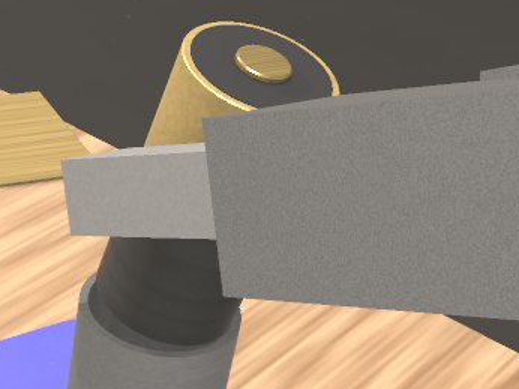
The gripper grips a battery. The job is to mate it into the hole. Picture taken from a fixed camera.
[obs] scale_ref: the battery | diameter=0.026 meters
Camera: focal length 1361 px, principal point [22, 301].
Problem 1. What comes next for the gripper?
Tilt the battery's top 10° to the left and 5° away from the viewer, pivoting on its tip. Shift the battery 1.2 mm away from the viewer. Then push it straight in.
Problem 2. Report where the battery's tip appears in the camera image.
[164, 295]
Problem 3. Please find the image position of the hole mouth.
[160, 306]
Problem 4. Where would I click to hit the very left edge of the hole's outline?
[88, 293]
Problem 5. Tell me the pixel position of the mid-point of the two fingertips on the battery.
[192, 172]
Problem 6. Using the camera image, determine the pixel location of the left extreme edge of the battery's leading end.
[96, 273]
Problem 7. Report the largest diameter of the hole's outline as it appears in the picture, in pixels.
146 px
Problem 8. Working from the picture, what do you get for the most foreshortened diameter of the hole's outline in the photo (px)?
84 px
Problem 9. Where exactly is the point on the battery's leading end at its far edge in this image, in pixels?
[173, 251]
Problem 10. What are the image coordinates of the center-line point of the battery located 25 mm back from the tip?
[209, 189]
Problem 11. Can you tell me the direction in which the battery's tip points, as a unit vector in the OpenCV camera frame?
[-0.24, 0.71, 0.67]
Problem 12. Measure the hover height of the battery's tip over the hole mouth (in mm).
3.4 mm
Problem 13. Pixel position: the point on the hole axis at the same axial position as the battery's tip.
[162, 291]
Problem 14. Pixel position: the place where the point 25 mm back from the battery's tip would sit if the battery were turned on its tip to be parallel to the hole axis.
[185, 176]
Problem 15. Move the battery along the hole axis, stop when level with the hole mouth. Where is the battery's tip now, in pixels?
[161, 310]
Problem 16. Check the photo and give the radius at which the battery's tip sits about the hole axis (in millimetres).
1.3 mm
